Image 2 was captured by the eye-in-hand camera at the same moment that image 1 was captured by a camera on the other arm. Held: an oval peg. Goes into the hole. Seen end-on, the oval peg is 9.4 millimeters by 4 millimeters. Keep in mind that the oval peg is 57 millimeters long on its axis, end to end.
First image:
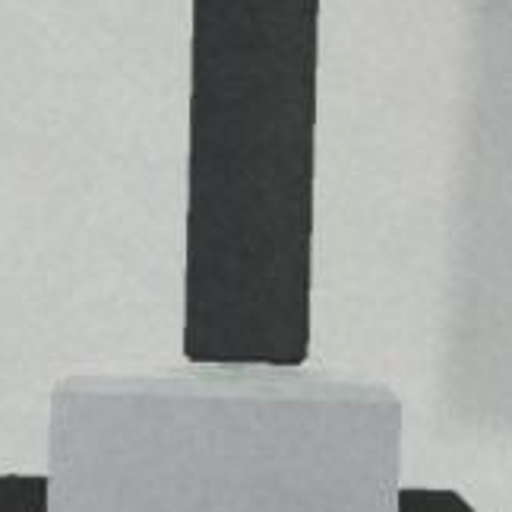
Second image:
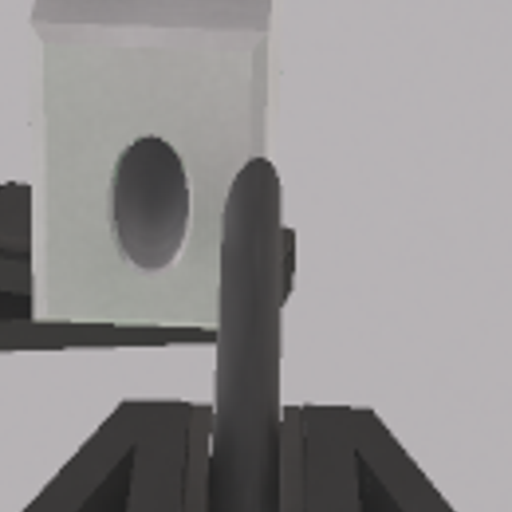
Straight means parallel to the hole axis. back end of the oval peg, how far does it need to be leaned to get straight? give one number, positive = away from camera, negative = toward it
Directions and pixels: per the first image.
-2°
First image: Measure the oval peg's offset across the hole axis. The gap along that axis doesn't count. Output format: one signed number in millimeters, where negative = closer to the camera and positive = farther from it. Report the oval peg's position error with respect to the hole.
7.2
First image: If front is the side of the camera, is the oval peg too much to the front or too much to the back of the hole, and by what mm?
Too much to the back, 7.2 mm.
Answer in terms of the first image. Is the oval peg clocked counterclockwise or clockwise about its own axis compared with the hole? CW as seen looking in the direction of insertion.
Clockwise
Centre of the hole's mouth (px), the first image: (246, 372)
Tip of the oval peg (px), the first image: (245, 363)
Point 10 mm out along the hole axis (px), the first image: (251, 232)
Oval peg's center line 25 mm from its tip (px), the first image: (254, 25)
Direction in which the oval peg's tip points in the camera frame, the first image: [-0.03, 1.00, 0.03]
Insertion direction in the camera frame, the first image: [-0.03, 1.00, 0.06]
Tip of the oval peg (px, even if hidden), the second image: (252, 212)
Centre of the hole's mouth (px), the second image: (150, 206)
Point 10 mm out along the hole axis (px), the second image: (139, 275)
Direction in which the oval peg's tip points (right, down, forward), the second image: [0.05, -0.49, 0.87]
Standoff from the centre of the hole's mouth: 0.2 mm
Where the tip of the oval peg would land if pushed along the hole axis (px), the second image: (252, 210)
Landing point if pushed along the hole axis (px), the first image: (245, 366)
